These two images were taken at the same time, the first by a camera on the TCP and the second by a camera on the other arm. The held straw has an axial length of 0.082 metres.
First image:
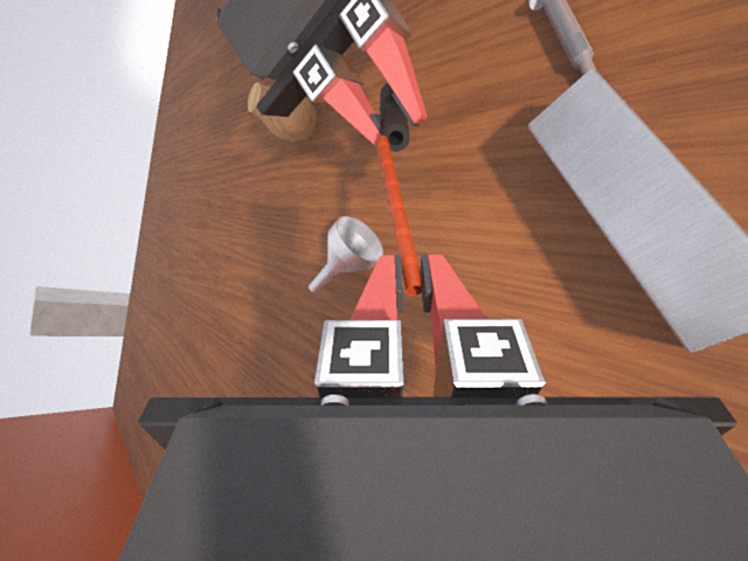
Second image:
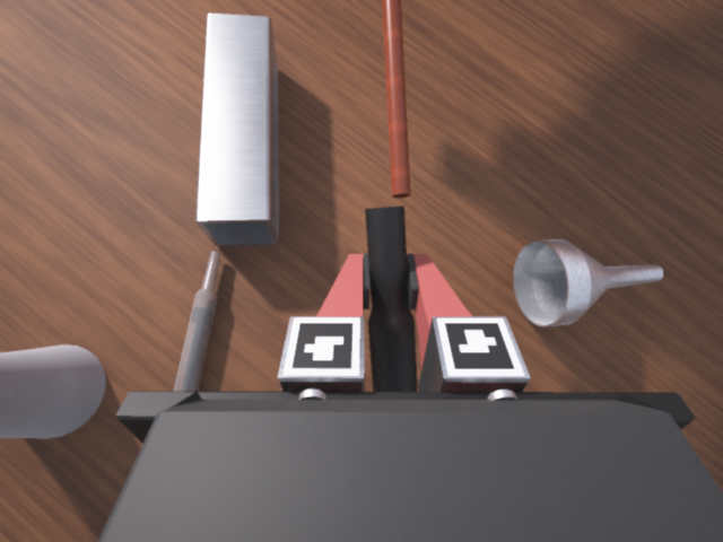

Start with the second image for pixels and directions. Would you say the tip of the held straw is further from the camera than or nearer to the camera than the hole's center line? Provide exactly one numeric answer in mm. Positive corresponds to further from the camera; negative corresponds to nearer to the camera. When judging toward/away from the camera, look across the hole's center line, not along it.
-3.8
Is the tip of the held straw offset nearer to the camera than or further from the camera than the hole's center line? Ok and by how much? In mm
3.8 mm nearer
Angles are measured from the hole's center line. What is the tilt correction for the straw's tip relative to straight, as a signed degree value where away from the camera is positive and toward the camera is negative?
+12°
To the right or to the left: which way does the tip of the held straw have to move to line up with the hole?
left
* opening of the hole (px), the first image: [396, 138]
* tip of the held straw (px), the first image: [381, 141]
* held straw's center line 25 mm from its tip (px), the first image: [389, 176]
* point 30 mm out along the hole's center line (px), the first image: [398, 168]
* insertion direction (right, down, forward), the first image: [0.01, -0.69, 0.72]
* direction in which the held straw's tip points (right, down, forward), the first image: [-0.12, -0.80, 0.59]
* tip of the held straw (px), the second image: [401, 195]
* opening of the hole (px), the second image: [384, 207]
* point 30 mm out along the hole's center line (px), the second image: [378, 101]
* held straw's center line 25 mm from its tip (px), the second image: [397, 110]
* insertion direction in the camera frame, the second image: [0.07, 0.97, 0.21]
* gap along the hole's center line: 3.0 mm
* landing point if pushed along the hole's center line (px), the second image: [401, 206]
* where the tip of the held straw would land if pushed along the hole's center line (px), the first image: [381, 138]
